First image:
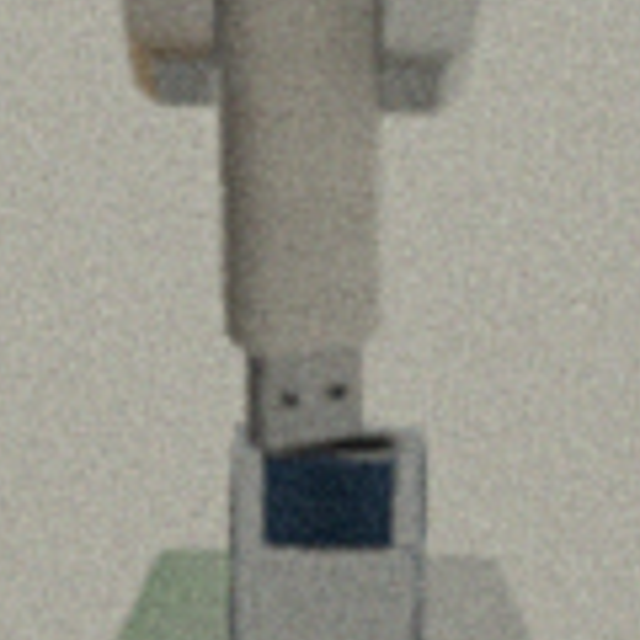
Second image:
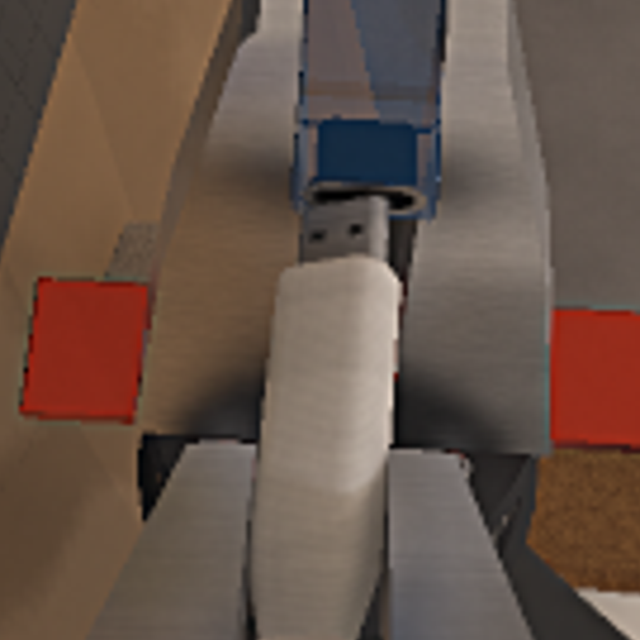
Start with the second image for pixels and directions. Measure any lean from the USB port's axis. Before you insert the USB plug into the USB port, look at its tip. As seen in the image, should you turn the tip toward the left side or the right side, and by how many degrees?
The left side, 1.7 degrees
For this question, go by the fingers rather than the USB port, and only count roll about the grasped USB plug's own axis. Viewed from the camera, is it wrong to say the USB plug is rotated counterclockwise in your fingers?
No
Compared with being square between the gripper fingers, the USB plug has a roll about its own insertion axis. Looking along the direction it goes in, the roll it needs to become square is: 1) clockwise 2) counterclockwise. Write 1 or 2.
1
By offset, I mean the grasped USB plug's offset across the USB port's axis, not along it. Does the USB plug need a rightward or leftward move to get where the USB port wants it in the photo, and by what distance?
Rightward, 1.6 mm
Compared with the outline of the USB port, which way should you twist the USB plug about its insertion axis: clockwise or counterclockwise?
Twist it clockwise.
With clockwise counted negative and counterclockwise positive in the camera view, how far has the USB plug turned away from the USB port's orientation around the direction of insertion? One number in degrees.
+26.8°
